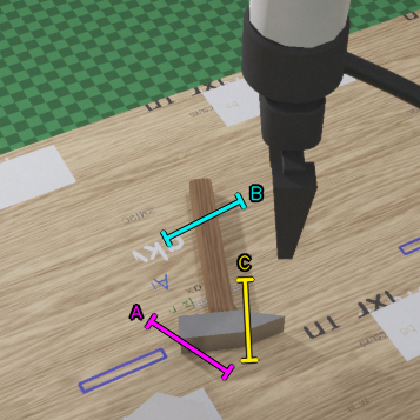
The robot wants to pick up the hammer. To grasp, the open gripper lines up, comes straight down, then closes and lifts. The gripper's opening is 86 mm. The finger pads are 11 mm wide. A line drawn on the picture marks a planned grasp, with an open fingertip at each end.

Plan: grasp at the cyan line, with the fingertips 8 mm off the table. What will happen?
It swings in the fingers, since they grip too far from its center of mass.
